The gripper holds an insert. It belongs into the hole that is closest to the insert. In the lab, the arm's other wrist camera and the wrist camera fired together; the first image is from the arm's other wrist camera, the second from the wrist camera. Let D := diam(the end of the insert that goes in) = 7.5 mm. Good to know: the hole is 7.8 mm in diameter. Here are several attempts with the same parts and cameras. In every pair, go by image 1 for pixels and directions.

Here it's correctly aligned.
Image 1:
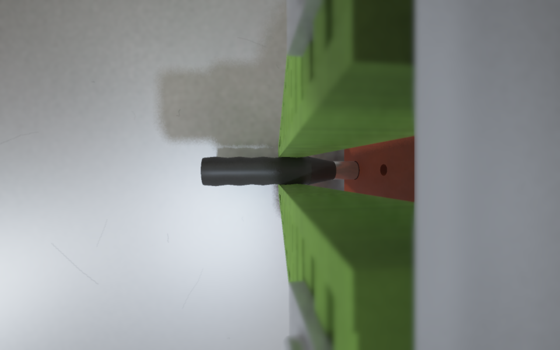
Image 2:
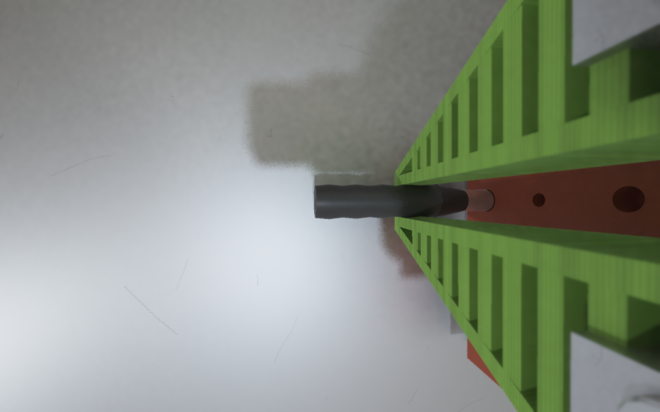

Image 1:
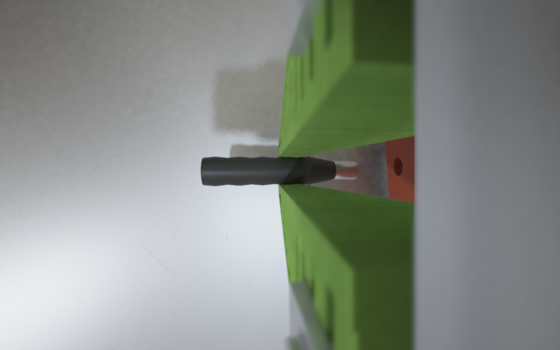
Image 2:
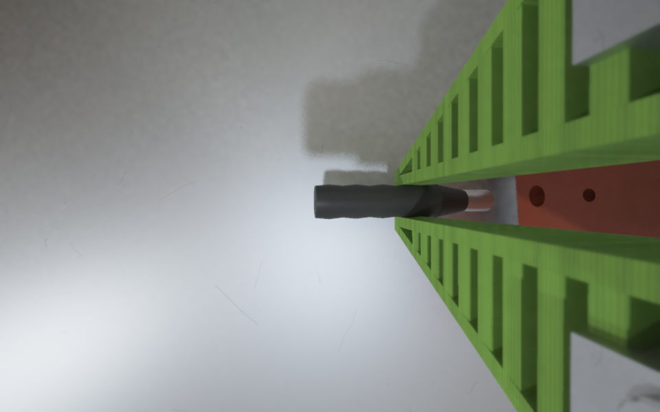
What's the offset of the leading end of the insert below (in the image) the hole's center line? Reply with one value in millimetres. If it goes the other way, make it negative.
0
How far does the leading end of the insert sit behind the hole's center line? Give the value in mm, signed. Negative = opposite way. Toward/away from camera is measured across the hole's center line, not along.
-2
